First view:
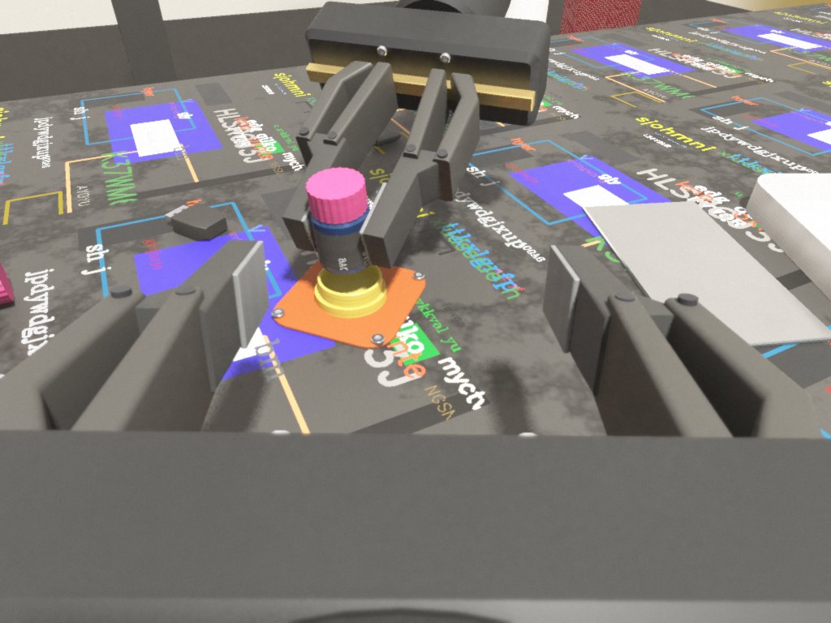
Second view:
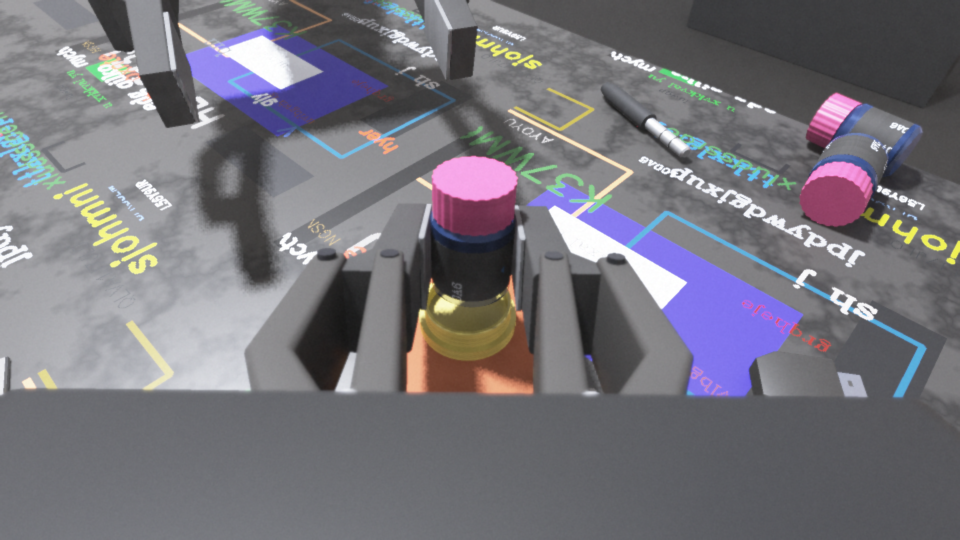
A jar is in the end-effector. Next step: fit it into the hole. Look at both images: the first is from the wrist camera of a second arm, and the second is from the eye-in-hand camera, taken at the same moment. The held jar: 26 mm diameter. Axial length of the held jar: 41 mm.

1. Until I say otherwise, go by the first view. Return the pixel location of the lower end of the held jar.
[347, 259]
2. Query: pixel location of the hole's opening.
[349, 275]
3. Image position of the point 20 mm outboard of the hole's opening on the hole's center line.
[347, 239]
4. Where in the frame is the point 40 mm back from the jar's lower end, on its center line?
[335, 185]
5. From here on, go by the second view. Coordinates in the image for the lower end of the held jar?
[470, 284]
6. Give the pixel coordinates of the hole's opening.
[467, 299]
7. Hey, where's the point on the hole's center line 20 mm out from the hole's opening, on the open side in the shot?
[468, 258]
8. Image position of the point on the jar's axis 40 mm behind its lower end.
[474, 180]
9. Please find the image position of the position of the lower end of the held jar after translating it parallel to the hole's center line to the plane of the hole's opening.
[470, 301]
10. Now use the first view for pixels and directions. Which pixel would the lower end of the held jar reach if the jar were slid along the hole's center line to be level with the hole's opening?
[349, 274]
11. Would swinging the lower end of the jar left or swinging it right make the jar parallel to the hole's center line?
Left
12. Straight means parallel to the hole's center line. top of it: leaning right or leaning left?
left
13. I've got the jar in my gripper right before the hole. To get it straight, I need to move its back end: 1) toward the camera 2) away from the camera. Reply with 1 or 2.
2
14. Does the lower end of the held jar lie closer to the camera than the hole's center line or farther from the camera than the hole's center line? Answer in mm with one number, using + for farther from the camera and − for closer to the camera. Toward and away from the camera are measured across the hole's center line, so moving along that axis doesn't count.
1.3
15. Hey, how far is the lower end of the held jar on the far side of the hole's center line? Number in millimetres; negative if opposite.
1.3
